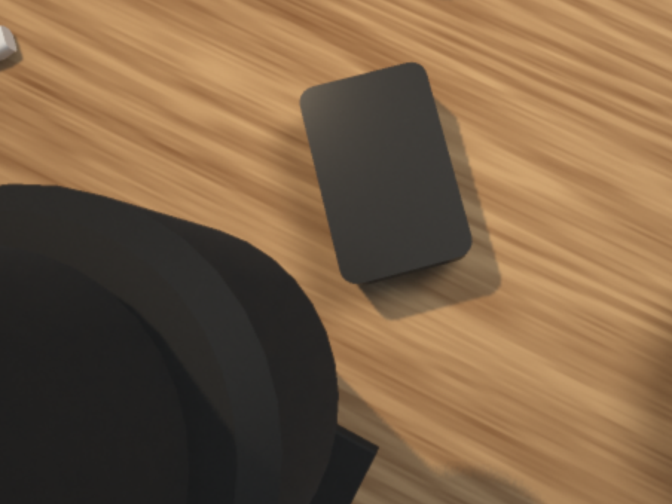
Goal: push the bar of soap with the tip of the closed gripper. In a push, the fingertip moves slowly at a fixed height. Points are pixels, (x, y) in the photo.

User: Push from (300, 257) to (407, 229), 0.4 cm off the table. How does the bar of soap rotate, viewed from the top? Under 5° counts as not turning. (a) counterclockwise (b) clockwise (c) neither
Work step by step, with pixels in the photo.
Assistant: In the photo, it goes mostly right.
The center of mass is at (387, 176). Projected to the push's height, it's at (388, 180).
The push's line passes below the center of mass.
Pushing right, below the center of mass, turns it counterclockwise.
Answer: a
